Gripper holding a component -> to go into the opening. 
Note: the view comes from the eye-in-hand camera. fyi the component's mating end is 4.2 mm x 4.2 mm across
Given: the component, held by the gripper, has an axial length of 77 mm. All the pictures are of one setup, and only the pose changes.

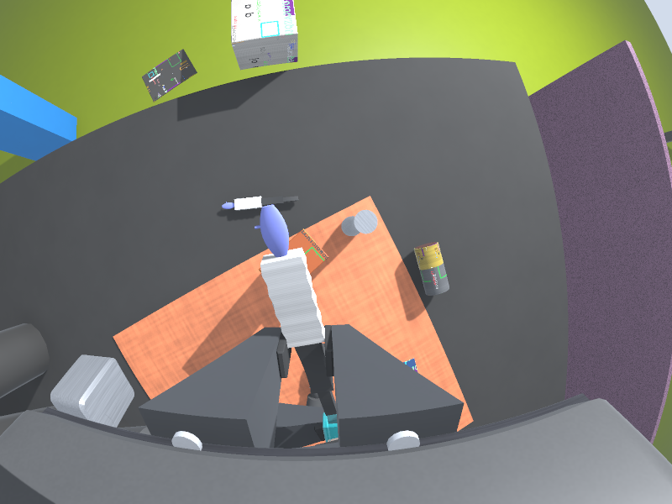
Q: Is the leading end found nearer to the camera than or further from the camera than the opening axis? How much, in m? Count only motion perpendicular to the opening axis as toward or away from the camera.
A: nearer, 0.0017 m

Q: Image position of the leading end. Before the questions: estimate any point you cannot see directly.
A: [331, 410]

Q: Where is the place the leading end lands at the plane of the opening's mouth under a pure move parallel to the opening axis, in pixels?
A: [333, 422]

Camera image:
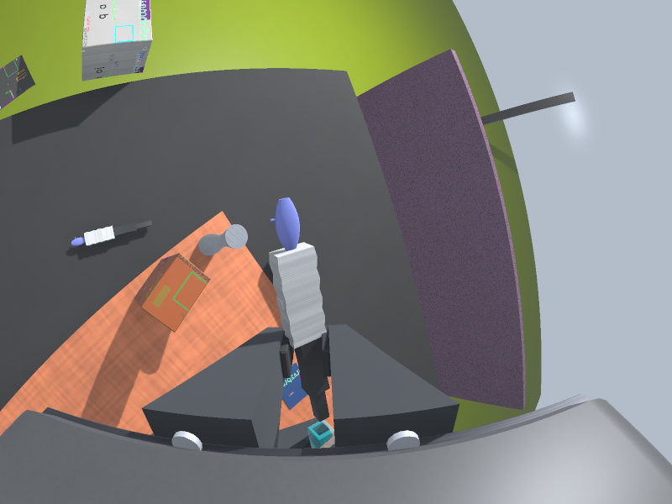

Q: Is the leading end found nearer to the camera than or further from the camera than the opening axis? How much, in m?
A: nearer, 0.0007 m

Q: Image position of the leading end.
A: [321, 416]

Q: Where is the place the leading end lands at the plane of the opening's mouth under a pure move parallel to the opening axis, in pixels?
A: [323, 429]

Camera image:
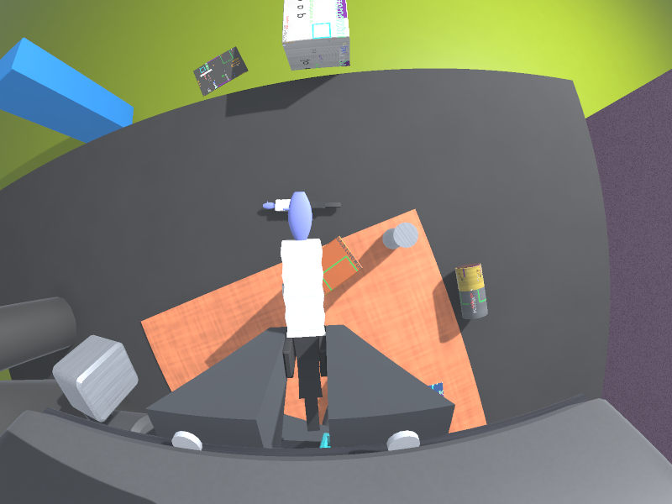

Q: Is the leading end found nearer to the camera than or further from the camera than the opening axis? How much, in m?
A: further, 0.0011 m

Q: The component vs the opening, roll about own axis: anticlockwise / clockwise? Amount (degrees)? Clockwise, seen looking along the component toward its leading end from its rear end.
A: anticlockwise, 16°

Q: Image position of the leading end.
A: [313, 427]

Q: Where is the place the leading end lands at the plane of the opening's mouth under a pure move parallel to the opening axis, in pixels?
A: [315, 440]

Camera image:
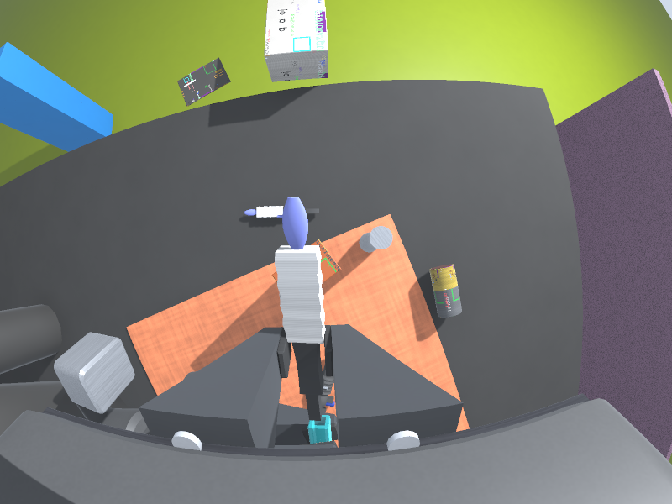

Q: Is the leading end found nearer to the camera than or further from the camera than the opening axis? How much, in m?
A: nearer, 0.0051 m

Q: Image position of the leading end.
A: [315, 416]

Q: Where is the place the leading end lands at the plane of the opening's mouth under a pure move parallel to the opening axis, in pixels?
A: [317, 430]

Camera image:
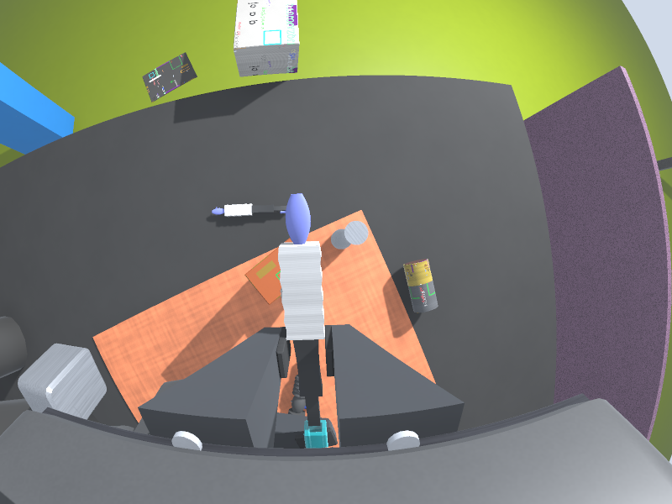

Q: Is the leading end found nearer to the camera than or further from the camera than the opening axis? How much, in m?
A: 0.0000 m

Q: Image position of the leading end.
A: [314, 422]

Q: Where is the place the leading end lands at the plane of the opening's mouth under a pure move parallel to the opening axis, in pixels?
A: [315, 427]

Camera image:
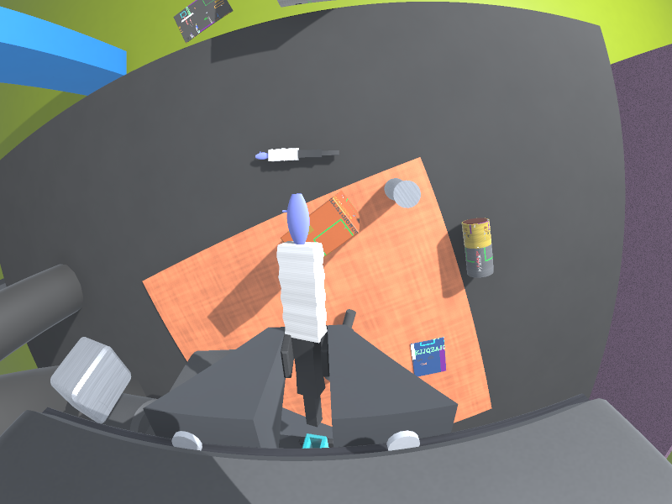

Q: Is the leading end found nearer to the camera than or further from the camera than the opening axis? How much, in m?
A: further, 0.0042 m

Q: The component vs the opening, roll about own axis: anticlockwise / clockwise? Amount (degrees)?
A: clockwise, 11°

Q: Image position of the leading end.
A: [314, 422]

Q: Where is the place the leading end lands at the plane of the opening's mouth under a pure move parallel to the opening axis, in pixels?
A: [317, 432]

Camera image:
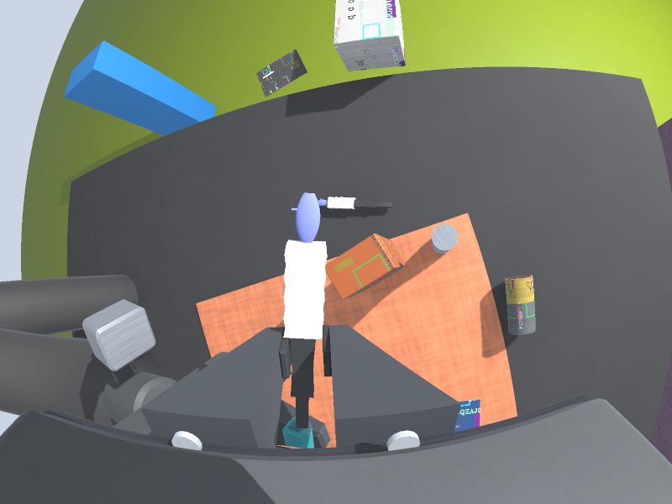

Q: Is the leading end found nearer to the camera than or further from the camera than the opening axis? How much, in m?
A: nearer, 0.0018 m

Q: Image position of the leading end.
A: [302, 424]

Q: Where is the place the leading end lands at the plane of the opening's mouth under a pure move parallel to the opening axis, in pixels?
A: [302, 429]

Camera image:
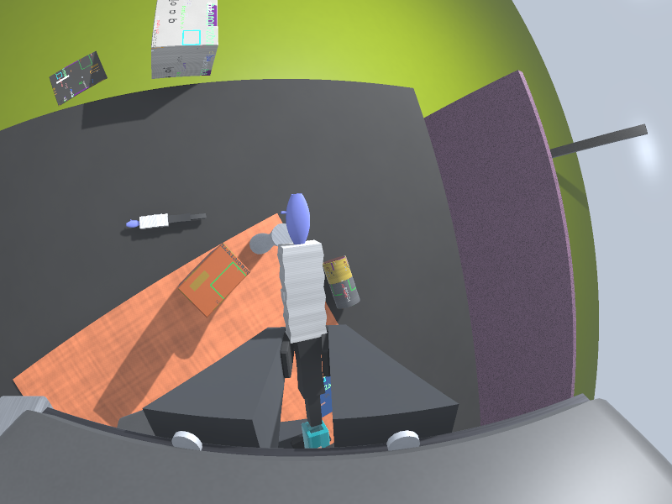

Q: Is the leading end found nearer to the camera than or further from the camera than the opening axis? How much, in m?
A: further, 0.0002 m

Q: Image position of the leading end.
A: [314, 422]

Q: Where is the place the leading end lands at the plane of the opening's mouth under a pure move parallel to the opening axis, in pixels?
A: [315, 426]
